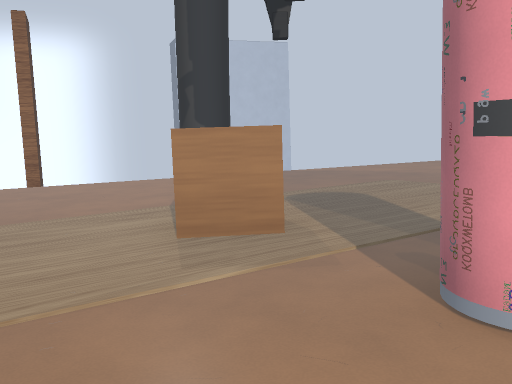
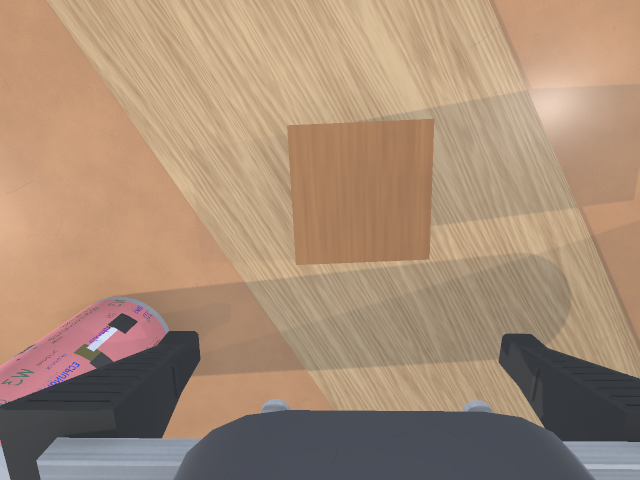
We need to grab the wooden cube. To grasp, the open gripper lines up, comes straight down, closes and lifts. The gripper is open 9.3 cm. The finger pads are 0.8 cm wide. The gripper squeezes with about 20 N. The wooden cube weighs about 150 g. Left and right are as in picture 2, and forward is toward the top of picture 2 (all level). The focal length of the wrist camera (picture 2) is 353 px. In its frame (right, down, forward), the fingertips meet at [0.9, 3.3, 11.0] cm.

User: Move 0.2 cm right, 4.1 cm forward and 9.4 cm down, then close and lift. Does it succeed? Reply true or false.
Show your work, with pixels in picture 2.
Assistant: Open fingertips: [255, 184] and [427, 185]
Their height above the table: 3.1 cm
Way in: clear.
The fingers overlap it by 3.2 cm from their tips.
Width at the pads: 6.3 cm
Once gripped, the pads press on it head-on.
Weight: about 150 g
Center of mass: [354, 188], 0.2 cm horizontally from the middle of where it's gripped
The pads can hold that.
Answer: true

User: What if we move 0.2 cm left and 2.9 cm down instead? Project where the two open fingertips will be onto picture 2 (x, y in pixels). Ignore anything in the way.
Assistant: [218, 306] and [458, 308]

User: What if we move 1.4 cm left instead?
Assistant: [153, 346] and [452, 348]

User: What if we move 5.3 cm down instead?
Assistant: [238, 283] and [442, 285]

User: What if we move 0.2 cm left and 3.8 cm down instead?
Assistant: [226, 296] and [450, 298]

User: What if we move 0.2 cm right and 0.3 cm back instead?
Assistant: [206, 353] and [504, 356]

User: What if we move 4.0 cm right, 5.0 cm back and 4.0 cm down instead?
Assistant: [325, 397] and [528, 398]

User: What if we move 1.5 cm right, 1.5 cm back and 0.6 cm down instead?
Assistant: [255, 377] and [530, 379]
